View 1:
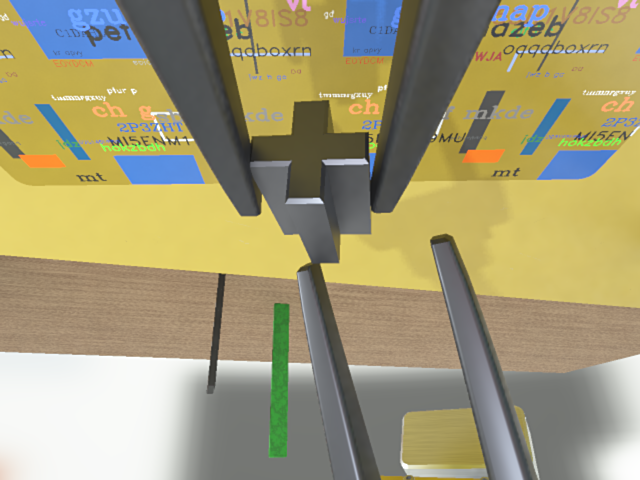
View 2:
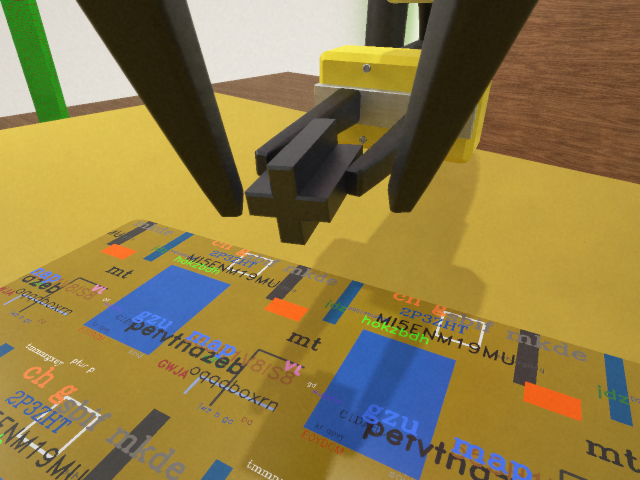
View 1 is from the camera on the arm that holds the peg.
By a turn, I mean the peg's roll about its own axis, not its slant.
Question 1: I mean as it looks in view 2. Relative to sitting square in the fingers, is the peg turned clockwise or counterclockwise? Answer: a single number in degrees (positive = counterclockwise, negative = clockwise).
4
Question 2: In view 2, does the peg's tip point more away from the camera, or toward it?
Toward
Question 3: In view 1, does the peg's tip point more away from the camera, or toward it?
Away
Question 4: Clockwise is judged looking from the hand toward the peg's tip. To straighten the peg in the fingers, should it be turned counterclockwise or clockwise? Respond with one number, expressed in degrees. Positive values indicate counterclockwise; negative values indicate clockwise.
4
